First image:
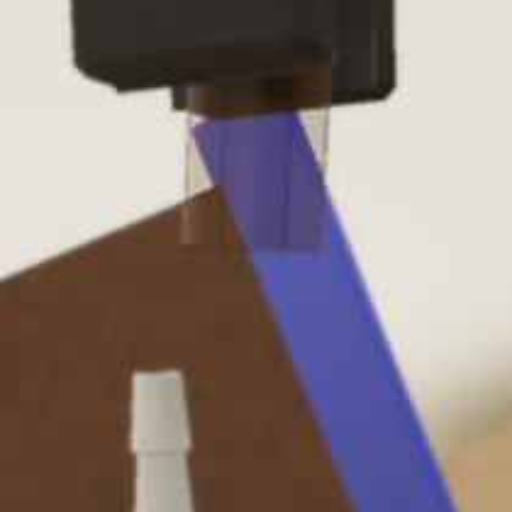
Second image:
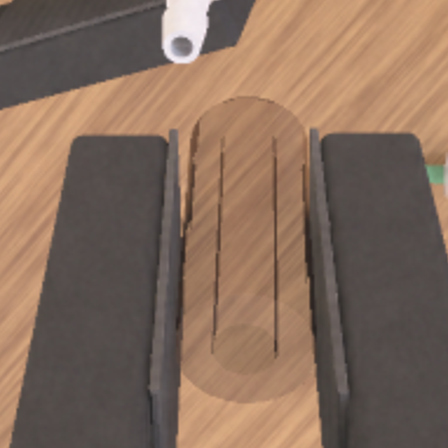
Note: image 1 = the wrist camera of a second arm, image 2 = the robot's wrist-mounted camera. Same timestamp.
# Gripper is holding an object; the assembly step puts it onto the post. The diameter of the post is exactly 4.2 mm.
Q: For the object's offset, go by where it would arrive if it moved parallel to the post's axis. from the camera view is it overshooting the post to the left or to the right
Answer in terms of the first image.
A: to the right

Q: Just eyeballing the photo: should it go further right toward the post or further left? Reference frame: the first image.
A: It should go further left.

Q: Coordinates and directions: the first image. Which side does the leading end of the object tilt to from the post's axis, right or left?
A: left

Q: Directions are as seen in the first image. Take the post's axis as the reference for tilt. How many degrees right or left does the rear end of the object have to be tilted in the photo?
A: 4° left.

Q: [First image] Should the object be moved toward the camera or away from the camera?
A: toward the camera

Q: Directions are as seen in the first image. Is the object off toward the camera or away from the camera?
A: away from the camera
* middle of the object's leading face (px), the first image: (251, 251)
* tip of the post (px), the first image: (157, 374)
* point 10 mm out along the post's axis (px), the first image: (151, 228)
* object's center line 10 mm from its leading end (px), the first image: (258, 105)
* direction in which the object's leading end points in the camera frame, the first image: [-0.03, 0.98, 0.21]
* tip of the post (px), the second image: (181, 47)
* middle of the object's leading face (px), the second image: (248, 144)
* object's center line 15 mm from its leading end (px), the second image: (246, 257)
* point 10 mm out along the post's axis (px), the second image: (174, 100)
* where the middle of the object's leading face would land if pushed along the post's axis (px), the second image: (250, 99)
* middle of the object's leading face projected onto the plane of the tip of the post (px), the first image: (255, 366)
